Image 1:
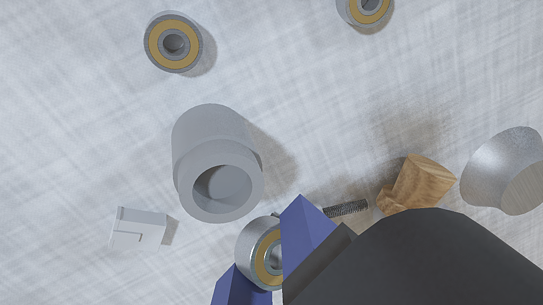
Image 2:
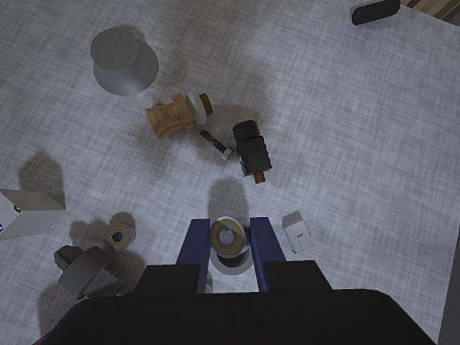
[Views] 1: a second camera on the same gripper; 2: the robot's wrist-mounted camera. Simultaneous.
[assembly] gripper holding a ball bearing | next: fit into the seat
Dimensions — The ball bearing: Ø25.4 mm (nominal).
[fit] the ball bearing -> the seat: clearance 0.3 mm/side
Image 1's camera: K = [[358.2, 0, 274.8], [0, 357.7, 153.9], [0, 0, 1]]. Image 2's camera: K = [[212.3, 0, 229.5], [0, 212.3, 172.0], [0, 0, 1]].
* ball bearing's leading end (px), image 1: (263, 247)
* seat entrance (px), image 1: (222, 190)
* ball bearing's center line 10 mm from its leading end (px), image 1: (277, 255)
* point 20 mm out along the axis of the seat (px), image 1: (230, 220)
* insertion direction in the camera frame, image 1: [-0.26, -0.49, 0.83]
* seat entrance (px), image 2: (232, 250)
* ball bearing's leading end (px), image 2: (234, 234)
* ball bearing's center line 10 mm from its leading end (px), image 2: (227, 236)
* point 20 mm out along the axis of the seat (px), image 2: (234, 255)
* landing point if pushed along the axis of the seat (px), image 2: (231, 230)
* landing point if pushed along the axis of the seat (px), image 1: (249, 205)
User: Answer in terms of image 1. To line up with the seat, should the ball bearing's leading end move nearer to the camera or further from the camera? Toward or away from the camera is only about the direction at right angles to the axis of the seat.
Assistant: nearer
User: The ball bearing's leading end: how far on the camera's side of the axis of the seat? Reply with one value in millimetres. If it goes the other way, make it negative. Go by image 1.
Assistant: -12.2
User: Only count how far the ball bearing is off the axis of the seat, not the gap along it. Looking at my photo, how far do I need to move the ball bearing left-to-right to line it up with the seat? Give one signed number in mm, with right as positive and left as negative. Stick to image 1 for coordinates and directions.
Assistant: -9.3 mm
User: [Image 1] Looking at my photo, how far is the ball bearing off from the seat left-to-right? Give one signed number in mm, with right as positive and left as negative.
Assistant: +9.3 mm
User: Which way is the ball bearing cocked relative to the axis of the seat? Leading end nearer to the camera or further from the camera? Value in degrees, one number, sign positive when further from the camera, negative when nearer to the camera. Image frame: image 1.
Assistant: +18.1
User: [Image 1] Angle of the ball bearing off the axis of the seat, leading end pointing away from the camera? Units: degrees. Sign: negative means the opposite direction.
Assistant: +18.1
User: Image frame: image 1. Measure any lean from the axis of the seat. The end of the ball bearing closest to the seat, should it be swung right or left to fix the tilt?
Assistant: It should be swung right.
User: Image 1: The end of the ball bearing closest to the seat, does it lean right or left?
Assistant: It leans left.
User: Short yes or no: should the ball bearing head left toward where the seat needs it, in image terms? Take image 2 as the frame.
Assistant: No
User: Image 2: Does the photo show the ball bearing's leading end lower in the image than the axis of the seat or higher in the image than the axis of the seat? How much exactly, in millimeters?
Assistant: higher, 15.3 mm
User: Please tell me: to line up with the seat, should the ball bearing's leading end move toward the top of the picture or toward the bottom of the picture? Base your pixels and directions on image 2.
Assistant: down
